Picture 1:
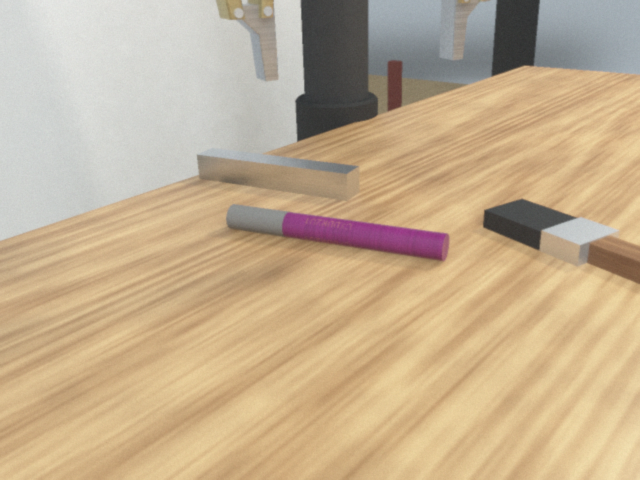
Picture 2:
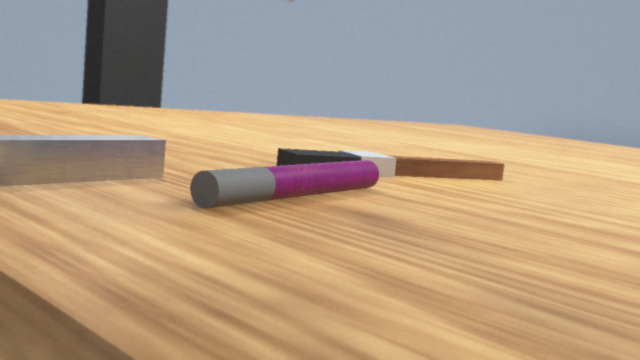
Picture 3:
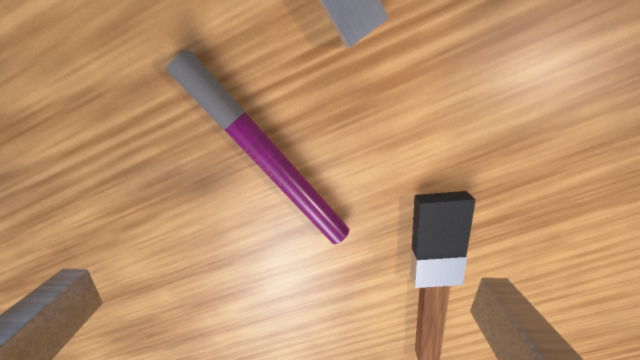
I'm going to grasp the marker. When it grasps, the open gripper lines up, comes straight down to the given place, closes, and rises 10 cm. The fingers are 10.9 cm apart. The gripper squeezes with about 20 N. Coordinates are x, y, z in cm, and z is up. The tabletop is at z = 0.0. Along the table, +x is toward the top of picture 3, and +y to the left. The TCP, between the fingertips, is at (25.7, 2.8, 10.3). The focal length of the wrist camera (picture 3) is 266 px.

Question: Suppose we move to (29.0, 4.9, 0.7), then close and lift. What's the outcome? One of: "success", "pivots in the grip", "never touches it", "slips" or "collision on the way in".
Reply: success

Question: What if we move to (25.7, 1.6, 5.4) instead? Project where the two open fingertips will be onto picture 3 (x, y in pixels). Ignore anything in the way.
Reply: (207, 202) and (446, 207)

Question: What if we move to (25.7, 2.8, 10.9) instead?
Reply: (77, 305) and (487, 314)
